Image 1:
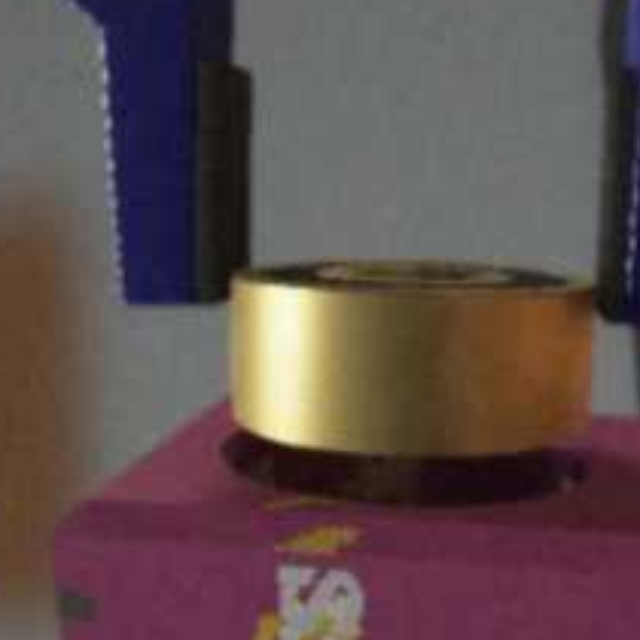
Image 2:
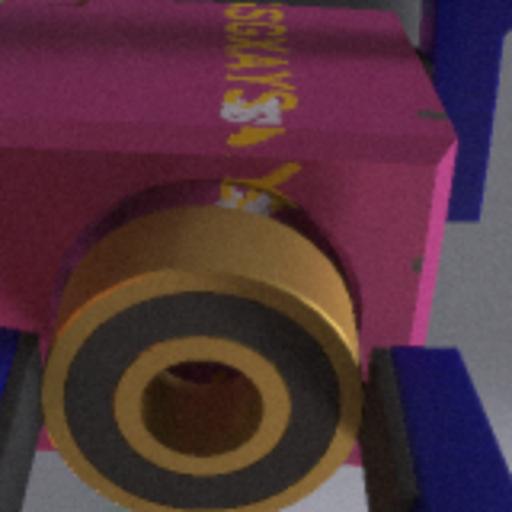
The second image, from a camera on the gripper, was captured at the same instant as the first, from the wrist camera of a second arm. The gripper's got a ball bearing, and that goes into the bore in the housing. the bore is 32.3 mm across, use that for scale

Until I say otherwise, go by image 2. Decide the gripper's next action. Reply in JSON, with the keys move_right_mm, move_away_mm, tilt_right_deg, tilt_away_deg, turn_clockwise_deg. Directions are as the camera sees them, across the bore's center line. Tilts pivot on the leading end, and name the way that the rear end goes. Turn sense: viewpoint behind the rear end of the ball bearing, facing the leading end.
{"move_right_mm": 0.0, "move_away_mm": 0.0, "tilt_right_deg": 0, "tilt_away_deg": 0, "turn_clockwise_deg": 0}
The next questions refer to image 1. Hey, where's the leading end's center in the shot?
[410, 409]
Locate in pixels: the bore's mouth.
[409, 448]
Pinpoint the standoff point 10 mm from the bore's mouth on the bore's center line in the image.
[413, 339]
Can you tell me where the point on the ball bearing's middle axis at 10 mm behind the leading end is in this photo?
[414, 299]
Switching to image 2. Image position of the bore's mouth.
[206, 320]
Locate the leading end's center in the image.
[205, 338]
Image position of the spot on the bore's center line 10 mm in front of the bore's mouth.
[203, 374]
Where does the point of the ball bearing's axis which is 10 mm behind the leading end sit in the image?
[202, 395]
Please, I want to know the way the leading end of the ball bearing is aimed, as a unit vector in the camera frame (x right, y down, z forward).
[0.08, -0.47, 0.88]
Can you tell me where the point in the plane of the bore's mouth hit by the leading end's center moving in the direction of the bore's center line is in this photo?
[206, 320]
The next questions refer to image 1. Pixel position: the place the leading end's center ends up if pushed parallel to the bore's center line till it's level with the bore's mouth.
[409, 448]
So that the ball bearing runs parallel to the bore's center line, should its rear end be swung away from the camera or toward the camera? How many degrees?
0°
